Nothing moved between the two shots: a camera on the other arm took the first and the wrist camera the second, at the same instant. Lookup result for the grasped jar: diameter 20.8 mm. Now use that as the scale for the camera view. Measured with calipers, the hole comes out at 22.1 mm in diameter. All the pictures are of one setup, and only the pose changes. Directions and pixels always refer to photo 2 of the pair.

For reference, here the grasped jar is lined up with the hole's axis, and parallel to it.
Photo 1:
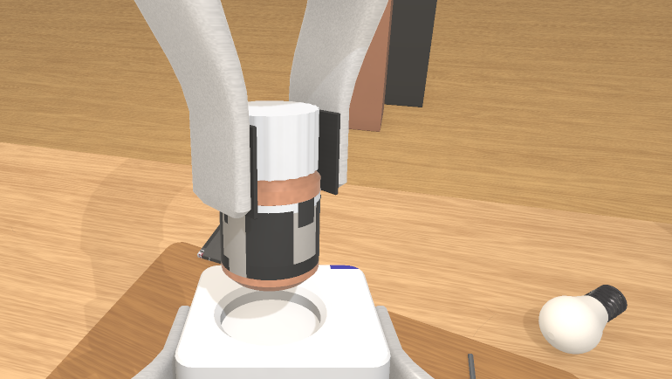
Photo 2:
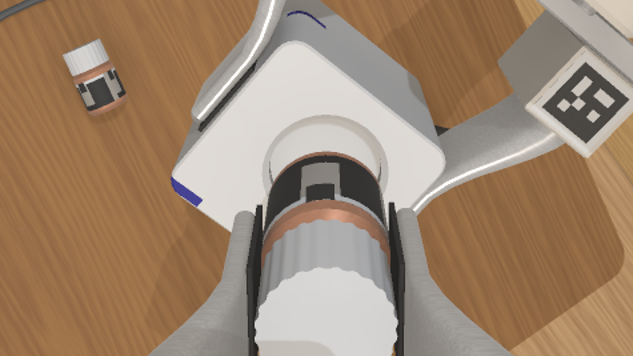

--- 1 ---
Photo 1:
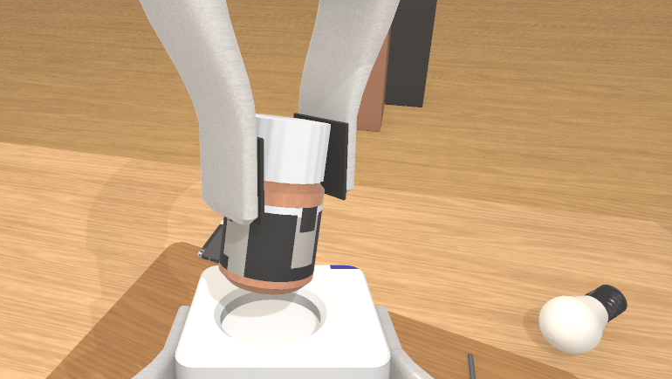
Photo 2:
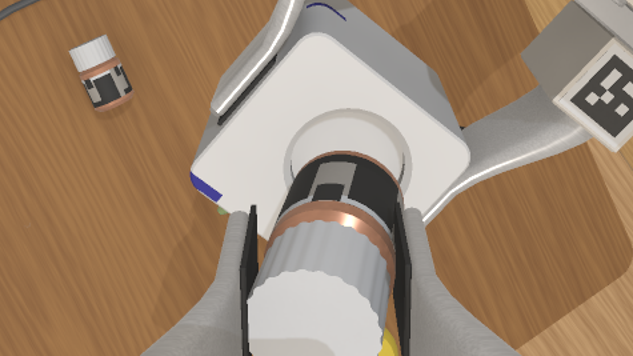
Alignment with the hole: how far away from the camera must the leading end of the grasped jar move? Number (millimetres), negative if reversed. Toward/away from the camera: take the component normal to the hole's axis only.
-2.1
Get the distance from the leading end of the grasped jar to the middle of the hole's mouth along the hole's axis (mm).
6.8

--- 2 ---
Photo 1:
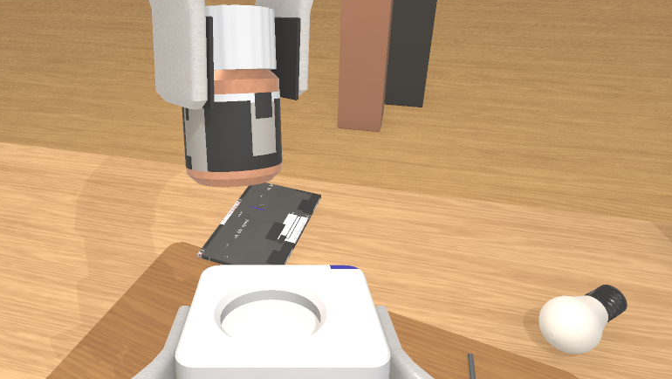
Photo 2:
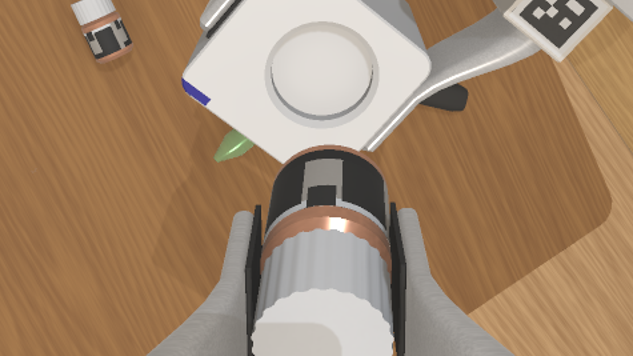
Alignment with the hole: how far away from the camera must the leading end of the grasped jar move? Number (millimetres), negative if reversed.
-10.2
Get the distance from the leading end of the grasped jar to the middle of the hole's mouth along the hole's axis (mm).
28.2

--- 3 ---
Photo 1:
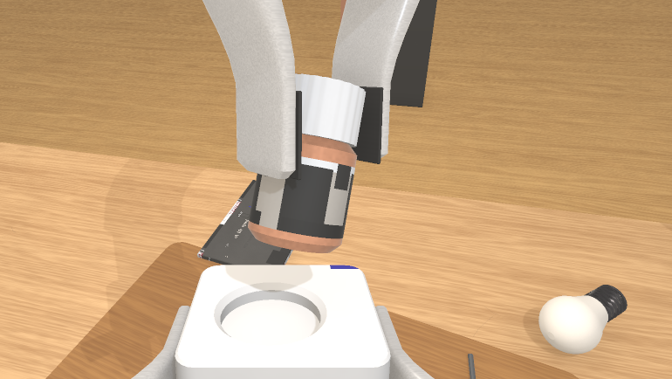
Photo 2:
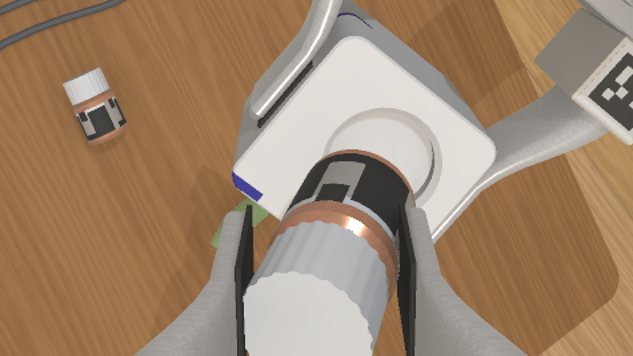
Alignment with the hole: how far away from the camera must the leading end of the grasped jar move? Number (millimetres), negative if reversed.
2.2
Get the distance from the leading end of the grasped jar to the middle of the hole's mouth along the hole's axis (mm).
14.5

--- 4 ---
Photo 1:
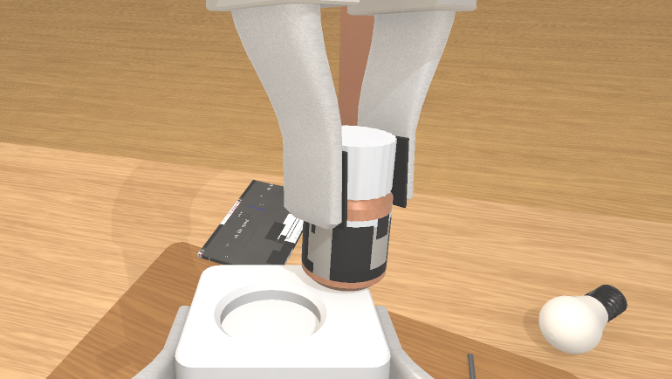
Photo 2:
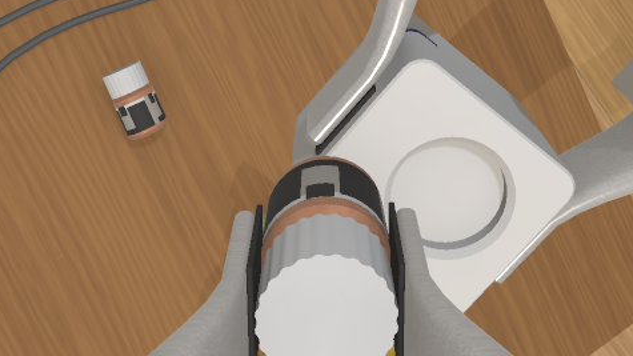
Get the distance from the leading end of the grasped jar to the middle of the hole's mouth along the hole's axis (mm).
1.1

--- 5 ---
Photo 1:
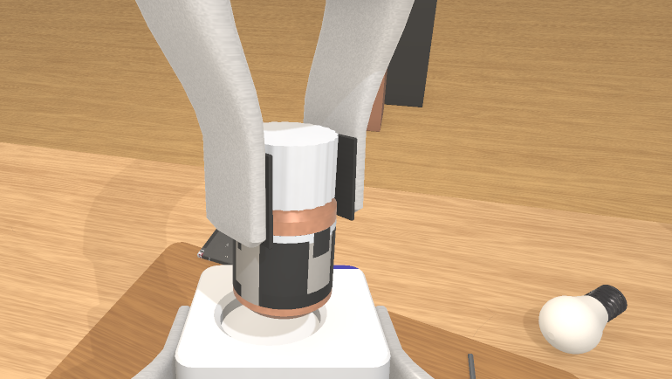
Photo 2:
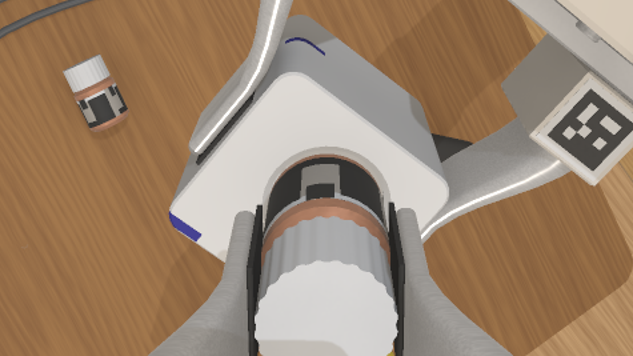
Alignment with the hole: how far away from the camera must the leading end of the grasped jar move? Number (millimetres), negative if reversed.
3.8
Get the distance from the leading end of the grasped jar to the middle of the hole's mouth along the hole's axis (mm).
5.3
